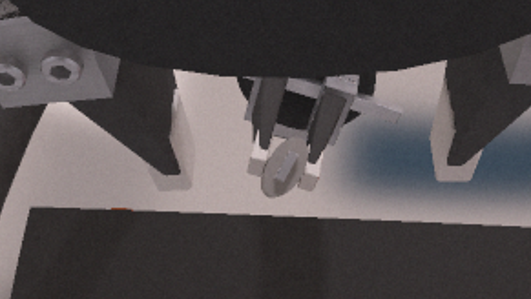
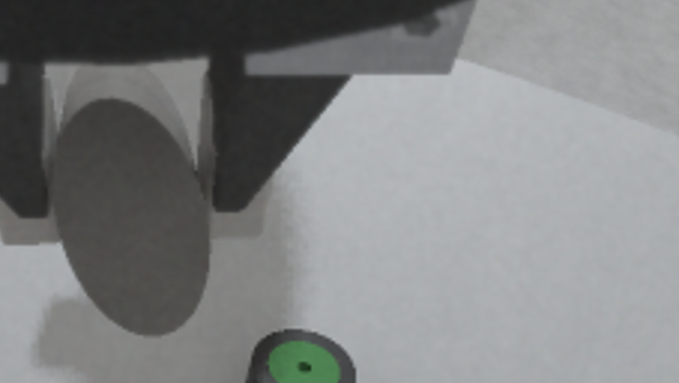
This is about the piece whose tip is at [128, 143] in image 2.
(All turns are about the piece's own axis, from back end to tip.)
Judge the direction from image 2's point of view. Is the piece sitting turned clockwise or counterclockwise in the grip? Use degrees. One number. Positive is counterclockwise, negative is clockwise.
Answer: 12.5

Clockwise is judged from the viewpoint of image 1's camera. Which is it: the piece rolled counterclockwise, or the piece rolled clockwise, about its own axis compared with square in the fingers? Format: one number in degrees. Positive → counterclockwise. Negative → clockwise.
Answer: -12.5

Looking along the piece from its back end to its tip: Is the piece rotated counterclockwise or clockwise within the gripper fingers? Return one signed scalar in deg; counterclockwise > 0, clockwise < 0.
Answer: 12.5

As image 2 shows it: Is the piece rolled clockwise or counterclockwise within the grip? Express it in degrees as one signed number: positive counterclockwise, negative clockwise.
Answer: 12.5
